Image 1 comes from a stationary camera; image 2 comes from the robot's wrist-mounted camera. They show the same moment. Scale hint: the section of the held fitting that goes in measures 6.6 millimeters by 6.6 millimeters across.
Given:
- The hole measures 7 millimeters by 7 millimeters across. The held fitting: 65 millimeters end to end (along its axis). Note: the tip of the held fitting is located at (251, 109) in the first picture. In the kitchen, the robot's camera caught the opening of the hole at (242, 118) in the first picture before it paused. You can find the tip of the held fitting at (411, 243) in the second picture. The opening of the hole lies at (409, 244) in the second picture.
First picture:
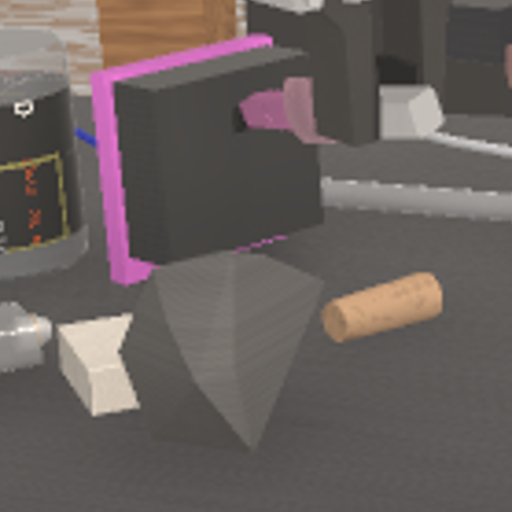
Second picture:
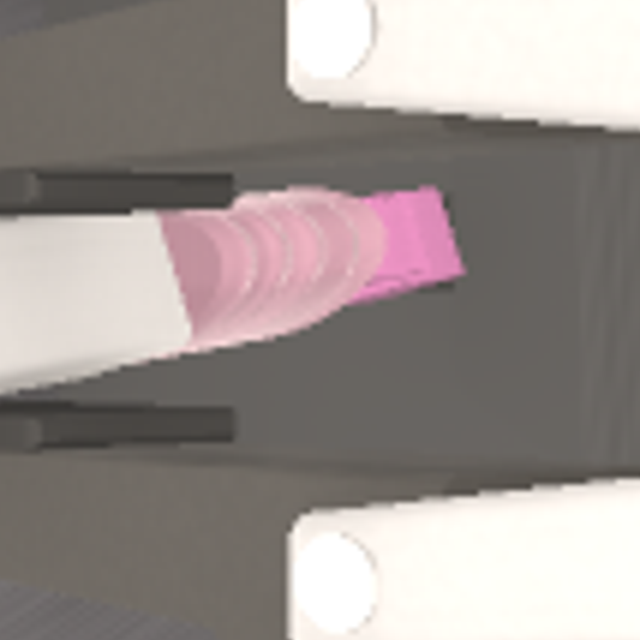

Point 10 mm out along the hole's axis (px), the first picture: (266, 123)
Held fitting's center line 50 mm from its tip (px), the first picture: (383, 112)
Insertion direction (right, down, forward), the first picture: [-0.70, -0.16, 0.70]
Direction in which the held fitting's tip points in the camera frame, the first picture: [-0.73, -0.05, 0.68]
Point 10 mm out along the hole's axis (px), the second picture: (322, 248)
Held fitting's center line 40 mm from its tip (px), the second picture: (73, 297)
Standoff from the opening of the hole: 4.1 mm
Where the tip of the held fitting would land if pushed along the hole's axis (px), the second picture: (446, 241)
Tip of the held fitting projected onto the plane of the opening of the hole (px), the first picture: (241, 107)
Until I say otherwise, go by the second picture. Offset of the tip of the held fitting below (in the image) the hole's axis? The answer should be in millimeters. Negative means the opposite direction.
0.0
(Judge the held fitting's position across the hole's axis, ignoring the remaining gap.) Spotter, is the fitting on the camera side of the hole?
Yes
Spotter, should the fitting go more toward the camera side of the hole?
No
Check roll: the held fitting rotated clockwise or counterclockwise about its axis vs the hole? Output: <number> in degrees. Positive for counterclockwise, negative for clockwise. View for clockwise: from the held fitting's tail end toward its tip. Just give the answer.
14
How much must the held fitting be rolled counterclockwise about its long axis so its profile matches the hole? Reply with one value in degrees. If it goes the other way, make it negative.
-14
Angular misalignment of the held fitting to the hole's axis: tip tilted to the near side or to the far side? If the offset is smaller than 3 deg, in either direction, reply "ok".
Far side
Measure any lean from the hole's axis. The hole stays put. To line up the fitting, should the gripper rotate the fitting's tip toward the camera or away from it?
Rotate the tip 6° toward the camera.
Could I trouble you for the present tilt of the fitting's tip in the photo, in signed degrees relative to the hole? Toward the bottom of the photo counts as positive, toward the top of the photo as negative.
-3°
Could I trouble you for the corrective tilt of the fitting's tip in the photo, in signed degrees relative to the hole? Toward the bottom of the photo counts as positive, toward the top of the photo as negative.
+3°
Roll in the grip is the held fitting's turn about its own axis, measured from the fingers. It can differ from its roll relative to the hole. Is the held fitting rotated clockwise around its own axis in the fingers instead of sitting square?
No
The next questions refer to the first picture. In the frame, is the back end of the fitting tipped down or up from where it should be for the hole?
up
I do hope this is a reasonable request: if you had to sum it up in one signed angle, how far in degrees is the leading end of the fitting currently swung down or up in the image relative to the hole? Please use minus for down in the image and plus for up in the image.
-7°
